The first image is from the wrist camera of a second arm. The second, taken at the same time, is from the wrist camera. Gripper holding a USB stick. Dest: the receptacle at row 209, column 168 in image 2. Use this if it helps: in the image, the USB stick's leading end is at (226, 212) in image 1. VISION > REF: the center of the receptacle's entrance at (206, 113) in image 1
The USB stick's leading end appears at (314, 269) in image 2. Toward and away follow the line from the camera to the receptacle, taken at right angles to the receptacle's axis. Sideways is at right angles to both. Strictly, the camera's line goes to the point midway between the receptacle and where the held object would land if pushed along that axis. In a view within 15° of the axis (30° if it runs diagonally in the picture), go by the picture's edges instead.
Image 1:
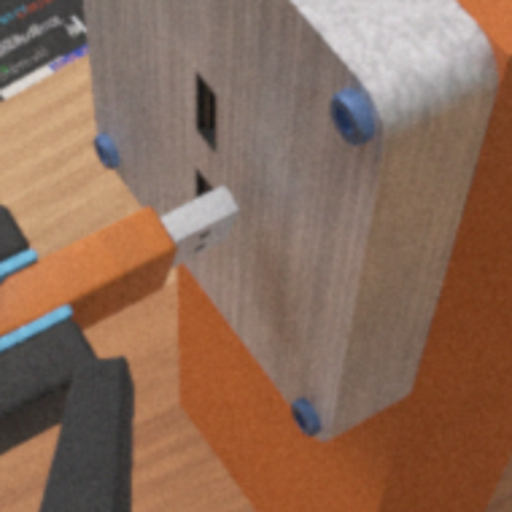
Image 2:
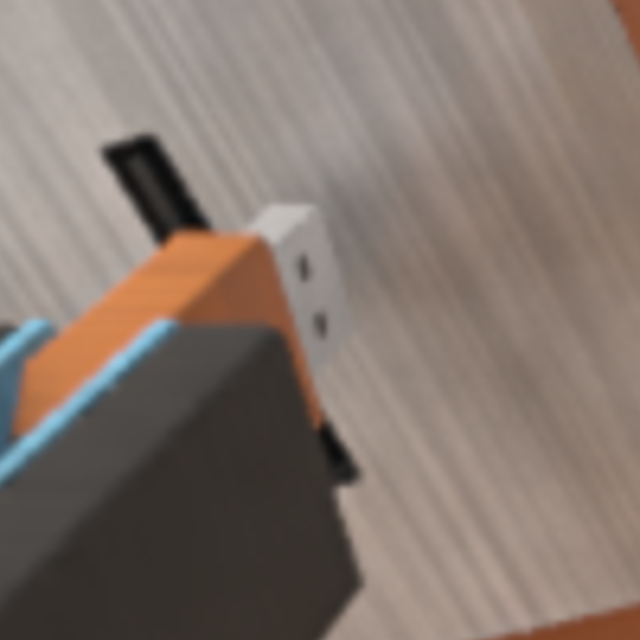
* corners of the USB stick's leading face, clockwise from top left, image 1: (224, 183), (240, 209), (227, 239), (212, 215)
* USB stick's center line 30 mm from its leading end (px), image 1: (52, 302)
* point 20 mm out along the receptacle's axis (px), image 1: (90, 168)
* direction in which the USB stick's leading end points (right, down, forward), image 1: [0.83, -0.48, 0.29]
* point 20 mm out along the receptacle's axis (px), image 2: (49, 306)
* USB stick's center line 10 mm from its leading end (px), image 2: (264, 318)
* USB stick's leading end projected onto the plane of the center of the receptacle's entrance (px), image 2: (334, 249)
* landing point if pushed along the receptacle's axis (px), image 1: (249, 200)
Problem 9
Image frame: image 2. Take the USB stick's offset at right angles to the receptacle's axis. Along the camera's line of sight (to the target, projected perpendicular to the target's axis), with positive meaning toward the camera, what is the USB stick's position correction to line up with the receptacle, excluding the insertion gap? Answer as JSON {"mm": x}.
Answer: {"mm": -9}
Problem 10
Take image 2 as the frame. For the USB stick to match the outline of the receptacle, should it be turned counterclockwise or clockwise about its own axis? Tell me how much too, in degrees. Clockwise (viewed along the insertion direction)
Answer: counterclockwise, 15.2°
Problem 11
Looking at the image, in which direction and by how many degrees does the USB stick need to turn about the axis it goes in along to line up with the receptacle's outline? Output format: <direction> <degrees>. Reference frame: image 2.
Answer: counterclockwise 15.2
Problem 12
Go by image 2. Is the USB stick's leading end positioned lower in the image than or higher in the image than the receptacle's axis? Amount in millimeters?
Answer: lower, 11 mm
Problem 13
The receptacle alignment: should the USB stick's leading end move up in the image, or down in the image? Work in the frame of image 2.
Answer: up
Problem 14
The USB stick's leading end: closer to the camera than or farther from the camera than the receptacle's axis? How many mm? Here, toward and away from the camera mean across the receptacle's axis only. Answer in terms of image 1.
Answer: closer, 1 mm
